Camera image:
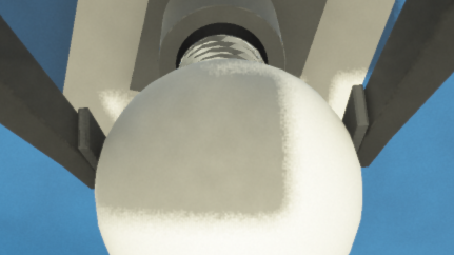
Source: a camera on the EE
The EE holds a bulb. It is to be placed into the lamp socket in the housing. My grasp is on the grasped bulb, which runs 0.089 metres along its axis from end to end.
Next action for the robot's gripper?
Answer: It's lined up and straight, so slide it straight in.
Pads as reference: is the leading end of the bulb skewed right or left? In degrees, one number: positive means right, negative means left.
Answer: 0
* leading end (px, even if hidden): (221, 73)
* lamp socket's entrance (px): (221, 66)
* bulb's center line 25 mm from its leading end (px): (223, 114)
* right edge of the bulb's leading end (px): (261, 71)
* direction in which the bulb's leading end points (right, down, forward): [-0.01, -0.52, 0.86]
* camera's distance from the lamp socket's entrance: 21.6 cm
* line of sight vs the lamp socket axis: 25°
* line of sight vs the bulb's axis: 26°
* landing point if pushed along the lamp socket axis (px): (221, 67)
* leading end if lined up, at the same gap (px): (222, 72)
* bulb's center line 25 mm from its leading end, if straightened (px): (223, 114)
